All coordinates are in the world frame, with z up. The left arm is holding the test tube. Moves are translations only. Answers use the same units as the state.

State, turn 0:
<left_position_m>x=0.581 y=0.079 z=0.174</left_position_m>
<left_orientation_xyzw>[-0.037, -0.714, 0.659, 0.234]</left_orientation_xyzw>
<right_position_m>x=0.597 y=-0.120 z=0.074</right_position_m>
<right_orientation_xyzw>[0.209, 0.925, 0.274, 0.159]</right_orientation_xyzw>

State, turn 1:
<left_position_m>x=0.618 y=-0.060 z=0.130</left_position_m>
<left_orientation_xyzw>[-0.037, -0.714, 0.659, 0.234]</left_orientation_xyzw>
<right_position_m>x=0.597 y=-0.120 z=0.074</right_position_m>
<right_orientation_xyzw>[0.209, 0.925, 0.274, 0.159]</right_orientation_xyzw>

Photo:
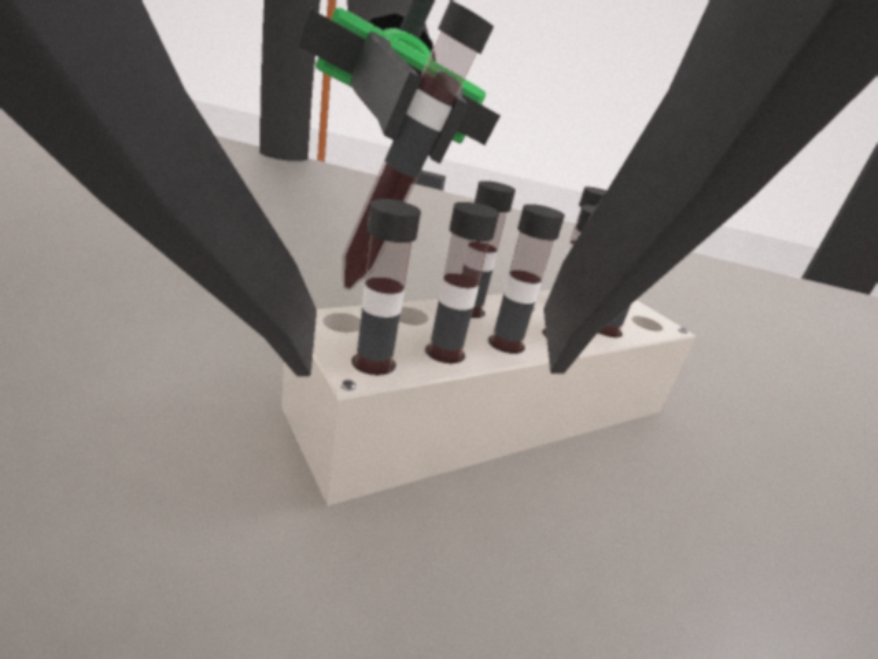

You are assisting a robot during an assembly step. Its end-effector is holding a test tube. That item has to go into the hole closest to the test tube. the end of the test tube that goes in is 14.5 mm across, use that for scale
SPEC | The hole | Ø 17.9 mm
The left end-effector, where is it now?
x=0.618 y=-0.060 z=0.130

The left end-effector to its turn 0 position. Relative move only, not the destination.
x=-0.037 y=0.139 z=0.044
